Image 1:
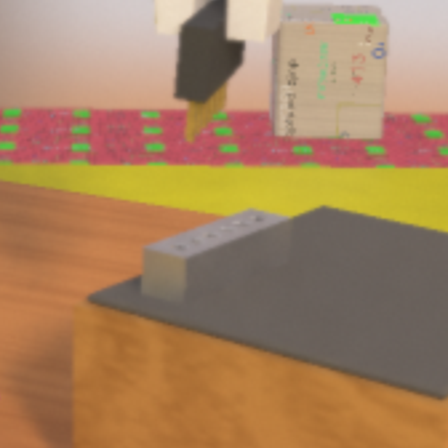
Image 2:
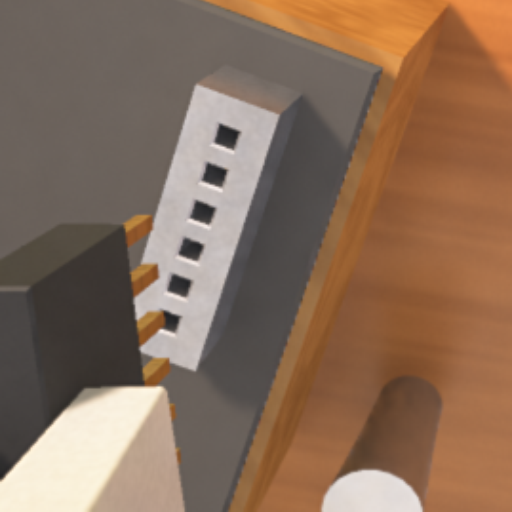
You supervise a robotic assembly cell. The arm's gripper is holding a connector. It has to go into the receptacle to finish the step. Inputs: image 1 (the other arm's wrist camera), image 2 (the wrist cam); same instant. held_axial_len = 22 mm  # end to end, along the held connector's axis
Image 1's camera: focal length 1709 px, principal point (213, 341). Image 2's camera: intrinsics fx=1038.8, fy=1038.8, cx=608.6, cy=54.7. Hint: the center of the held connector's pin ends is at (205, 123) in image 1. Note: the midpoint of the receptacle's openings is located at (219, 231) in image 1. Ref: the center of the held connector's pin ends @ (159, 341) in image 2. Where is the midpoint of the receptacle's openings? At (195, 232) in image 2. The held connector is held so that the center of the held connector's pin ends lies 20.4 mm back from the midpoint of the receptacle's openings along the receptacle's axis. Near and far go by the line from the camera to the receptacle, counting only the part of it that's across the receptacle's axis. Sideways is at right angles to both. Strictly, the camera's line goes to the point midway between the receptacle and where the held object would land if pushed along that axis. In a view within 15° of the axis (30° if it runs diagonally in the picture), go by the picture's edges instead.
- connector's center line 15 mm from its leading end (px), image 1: (213, 46)
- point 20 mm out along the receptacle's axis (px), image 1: (222, 130)
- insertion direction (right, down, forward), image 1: [-0.03, 0.94, 0.35]
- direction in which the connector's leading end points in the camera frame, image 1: [-0.09, 0.91, 0.39]
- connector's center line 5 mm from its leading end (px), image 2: (133, 365)
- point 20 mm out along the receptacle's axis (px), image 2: (117, 312)
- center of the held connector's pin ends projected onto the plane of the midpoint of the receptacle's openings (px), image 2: (232, 256)
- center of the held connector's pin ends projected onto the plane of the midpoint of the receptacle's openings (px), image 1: (202, 225)
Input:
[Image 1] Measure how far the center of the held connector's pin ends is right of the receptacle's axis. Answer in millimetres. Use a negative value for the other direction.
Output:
-3.3
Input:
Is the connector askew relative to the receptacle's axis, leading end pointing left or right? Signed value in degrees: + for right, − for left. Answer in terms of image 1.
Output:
-4
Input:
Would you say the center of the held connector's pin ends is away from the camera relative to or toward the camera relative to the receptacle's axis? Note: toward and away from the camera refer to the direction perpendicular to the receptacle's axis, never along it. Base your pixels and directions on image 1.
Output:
away
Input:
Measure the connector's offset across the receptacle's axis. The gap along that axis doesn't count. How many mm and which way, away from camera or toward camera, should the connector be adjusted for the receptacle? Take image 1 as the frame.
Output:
3.9 mm toward the camera.
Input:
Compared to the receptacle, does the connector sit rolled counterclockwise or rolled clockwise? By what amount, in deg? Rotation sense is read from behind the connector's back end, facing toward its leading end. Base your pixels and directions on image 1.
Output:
counterclockwise, 23 deg
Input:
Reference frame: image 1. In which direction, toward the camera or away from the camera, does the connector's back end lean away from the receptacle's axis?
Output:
toward
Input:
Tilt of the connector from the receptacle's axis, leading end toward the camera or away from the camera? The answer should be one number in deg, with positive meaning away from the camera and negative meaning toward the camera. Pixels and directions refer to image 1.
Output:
3
